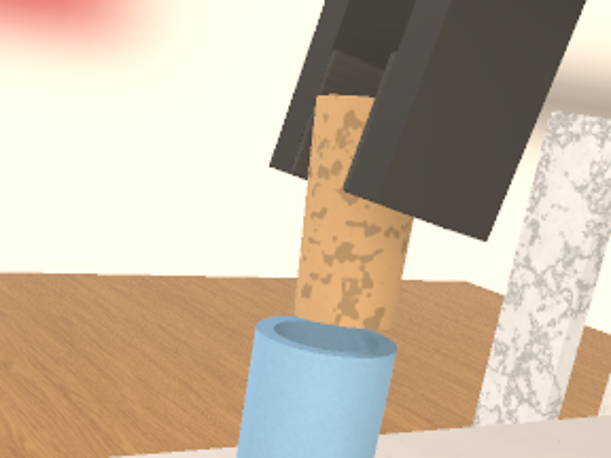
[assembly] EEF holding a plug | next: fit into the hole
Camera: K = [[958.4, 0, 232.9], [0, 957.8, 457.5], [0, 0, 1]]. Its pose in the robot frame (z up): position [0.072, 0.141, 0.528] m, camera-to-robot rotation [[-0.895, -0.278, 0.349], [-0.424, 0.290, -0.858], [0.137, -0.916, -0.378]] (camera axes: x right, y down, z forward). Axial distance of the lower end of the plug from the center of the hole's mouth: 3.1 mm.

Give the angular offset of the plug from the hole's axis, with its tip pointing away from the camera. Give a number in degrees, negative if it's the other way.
-7
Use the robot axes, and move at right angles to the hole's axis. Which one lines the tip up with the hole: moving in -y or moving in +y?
+y
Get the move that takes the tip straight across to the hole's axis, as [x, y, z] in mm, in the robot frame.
[2.0, 1.9, 0.0]
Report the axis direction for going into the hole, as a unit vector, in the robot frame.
[0.00, 0.00, -1.00]
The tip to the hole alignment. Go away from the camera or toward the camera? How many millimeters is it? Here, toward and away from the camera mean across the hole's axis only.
1 mm toward
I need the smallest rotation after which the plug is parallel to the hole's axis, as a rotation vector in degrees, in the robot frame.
[-6, -4, 0]
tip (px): (342, 320)
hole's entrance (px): (326, 335)
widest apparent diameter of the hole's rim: 107 px
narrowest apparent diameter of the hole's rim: 26 px
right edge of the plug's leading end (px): (391, 327)
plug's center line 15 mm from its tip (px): (355, 239)
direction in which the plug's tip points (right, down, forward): [-0.12, 0.96, 0.27]
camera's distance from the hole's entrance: 18.3 cm
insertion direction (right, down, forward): [-0.14, 0.92, 0.38]
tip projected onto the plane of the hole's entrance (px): (339, 336)
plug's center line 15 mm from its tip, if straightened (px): (357, 240)
